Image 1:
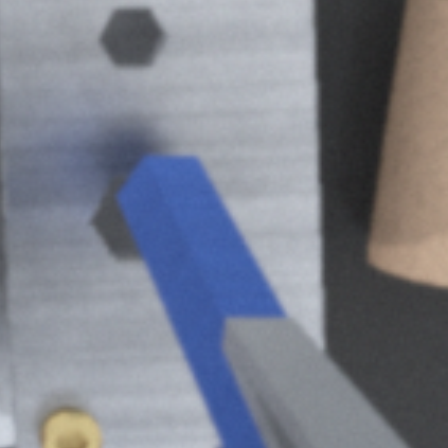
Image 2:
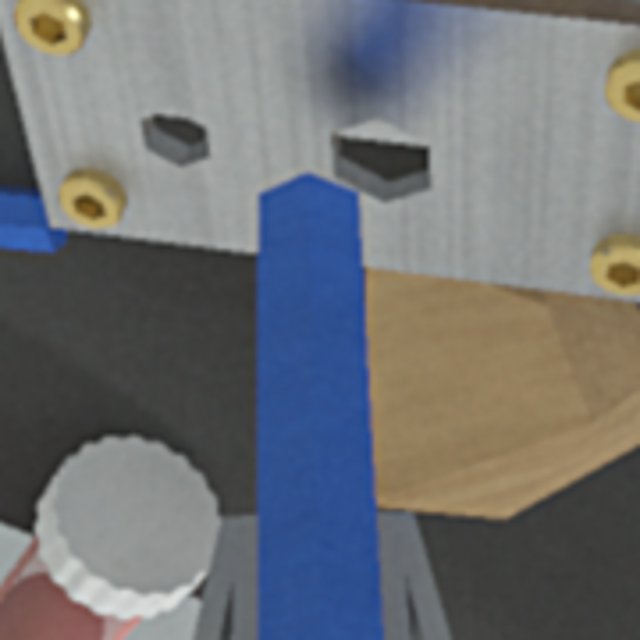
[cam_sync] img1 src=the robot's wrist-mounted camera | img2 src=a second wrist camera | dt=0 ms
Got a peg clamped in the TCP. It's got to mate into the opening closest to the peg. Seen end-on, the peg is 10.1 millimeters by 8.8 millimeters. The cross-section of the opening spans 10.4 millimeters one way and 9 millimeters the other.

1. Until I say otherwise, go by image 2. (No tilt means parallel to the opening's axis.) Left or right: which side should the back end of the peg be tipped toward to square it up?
Left
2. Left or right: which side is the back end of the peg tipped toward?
Right
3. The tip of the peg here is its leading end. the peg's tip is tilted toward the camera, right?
no
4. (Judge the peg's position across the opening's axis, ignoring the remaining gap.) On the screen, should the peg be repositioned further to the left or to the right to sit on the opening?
It should be repositioned further to the right.
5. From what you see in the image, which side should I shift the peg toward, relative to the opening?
The right
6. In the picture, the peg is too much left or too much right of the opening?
Too much left
